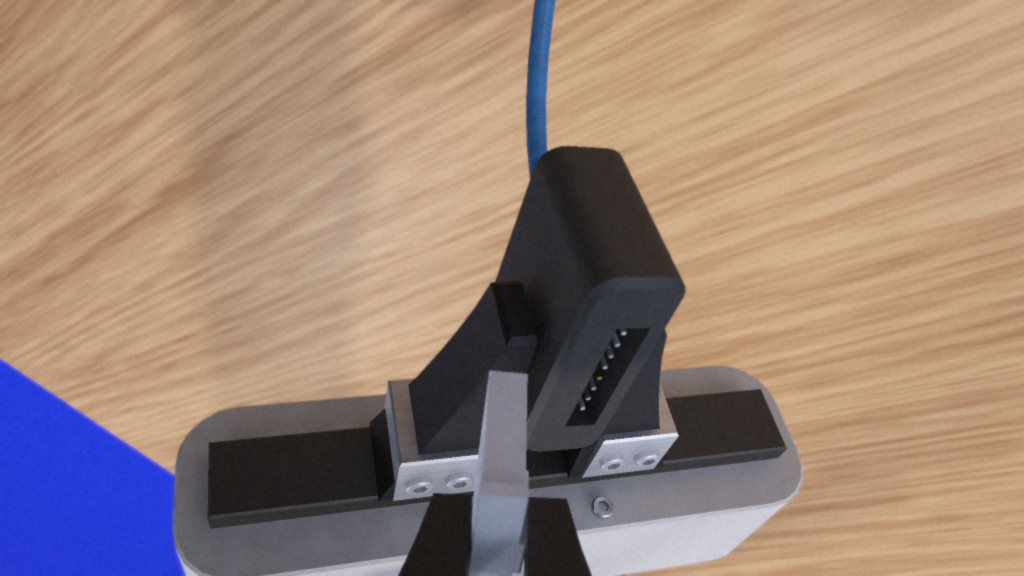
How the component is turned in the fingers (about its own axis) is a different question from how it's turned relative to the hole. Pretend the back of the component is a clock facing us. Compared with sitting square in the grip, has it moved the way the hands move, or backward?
It has moved the way the hands move, 4.3°.

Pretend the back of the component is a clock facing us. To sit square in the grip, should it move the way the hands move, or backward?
It should move backward, 4.3°.

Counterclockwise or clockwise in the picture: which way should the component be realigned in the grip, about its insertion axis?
counterclockwise

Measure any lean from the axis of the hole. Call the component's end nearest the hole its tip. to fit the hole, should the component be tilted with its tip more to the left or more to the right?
left

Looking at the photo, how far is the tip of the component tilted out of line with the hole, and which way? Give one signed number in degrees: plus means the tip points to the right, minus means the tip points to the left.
12.3°

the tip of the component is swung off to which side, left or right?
right

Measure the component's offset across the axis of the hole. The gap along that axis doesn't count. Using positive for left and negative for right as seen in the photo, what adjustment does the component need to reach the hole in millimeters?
-19 mm

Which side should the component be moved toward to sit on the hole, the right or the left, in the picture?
right

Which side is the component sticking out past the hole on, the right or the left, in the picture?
left

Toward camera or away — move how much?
5 mm away from the camera.

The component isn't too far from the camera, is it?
No, it isn't.

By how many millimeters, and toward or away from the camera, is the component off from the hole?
5 mm toward the camera.

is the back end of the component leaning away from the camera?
no

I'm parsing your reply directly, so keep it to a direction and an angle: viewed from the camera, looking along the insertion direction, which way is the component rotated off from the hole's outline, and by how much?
counterclockwise 7.5°

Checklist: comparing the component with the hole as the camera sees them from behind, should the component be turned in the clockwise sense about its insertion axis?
Yes

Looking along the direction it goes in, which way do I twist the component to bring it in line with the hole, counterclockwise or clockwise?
Twist it 7.5° clockwise.
